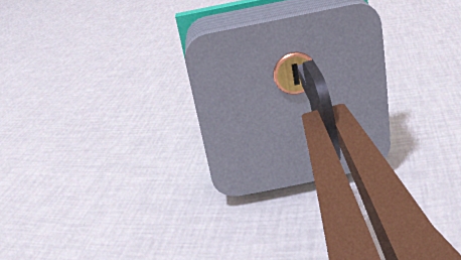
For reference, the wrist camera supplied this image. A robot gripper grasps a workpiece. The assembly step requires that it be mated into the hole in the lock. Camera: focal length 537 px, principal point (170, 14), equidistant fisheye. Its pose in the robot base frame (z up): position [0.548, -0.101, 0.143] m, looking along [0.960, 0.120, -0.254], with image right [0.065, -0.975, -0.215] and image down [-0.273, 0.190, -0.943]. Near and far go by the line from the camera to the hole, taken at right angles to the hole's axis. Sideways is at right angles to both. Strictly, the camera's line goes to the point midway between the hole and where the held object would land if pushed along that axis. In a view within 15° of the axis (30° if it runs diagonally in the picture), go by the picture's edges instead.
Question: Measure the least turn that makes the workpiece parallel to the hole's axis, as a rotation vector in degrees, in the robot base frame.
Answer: [0, -3, 0]
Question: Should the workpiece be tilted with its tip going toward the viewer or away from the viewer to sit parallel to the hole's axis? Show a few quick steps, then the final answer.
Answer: If it were straight, the workpiece would be seen about 24° from end-on
It's seen about 21° from end-on
Its rear end leans 24 - 21 = 3° toward the viewer, so its tip points away from the viewer
Answer: toward
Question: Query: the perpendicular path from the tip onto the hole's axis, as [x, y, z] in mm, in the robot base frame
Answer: [0.0, -0.1, -8.4]
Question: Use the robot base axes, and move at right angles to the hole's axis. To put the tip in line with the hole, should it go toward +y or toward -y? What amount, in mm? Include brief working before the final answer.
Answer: Move to the right ≈ -2.1 mm, along [0.02, -0.96, 0.27]
Move away from the viewer ≈ 8.1 mm, along [0.01, -0.27, -0.96]
y: -2.1 × -0.96 + 8.1 × -0.27 = -0.2 mm
Answer: -y, 0.2 mm
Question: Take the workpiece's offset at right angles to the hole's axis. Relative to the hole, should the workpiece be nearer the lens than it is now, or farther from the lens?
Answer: Farther
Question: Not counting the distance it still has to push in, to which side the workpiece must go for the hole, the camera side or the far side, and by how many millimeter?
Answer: To the far side, 8.1 mm.
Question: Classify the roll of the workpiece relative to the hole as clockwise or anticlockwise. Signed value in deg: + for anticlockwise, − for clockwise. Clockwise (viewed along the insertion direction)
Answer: 4
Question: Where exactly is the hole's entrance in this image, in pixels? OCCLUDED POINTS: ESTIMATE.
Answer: (295, 74)
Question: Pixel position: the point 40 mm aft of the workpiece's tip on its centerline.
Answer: (324, 116)
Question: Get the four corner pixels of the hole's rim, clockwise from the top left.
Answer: (291, 64), (297, 63), (300, 84), (294, 85)
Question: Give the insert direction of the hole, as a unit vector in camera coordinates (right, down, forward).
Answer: [0.05, -0.27, 0.96]
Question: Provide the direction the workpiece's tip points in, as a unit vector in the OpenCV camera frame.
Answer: [0.06, -0.22, 0.97]
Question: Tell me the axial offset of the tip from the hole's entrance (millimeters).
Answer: 17.7 mm
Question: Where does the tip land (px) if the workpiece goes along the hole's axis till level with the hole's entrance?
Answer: (292, 54)
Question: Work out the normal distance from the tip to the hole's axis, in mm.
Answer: 8.4 mm
